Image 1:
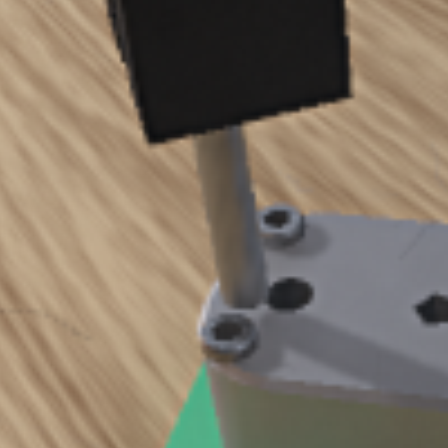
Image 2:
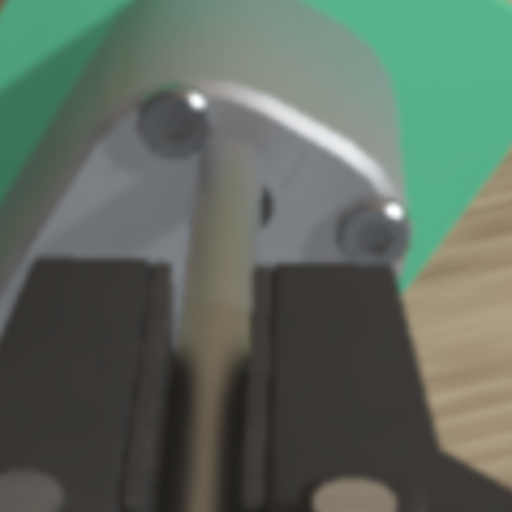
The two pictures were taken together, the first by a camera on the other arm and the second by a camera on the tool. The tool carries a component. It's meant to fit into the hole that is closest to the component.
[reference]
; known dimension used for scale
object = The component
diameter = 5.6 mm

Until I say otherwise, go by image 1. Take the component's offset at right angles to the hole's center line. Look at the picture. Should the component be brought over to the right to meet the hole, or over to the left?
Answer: right

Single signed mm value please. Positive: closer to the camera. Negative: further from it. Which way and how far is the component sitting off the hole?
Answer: 1.5

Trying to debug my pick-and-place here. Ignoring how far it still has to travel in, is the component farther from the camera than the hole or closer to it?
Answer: Closer

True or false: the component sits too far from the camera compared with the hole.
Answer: False
